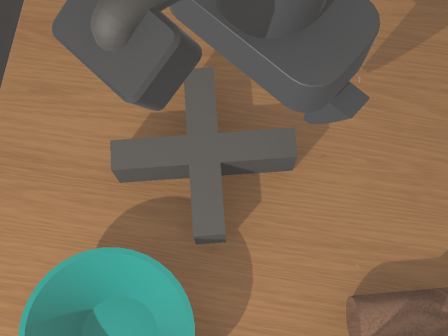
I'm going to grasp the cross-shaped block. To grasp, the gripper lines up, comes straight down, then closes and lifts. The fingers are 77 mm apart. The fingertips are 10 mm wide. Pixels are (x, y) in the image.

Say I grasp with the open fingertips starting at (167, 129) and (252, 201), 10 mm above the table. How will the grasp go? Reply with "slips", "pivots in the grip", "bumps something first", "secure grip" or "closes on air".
secure grip
